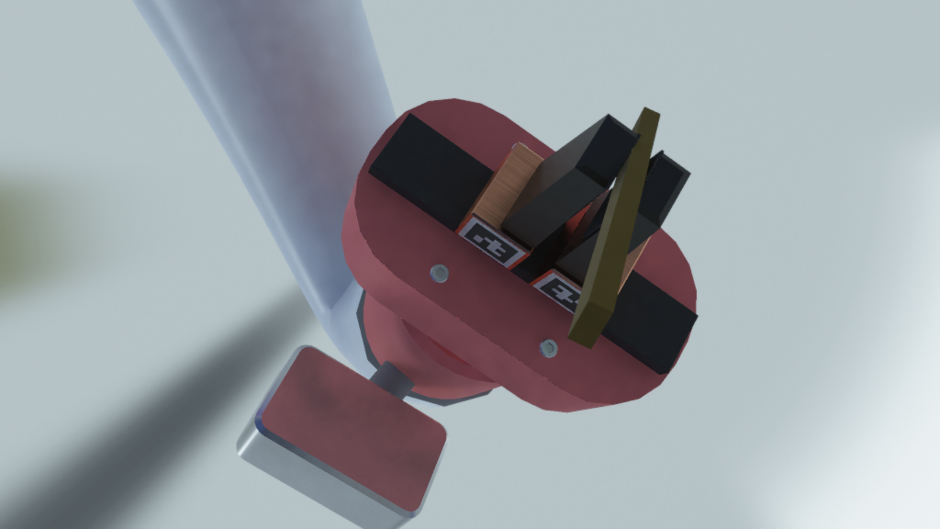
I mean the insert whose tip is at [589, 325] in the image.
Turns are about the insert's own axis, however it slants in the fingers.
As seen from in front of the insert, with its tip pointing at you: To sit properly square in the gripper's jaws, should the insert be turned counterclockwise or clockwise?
Clockwise

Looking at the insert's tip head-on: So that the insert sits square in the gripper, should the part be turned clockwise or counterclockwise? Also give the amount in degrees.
Clockwise, 11°

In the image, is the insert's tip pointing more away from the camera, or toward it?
Toward

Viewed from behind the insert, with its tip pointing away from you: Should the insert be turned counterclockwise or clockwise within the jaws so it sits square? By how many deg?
Counterclockwise, 11°

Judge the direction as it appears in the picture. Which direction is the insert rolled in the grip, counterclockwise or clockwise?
Counterclockwise
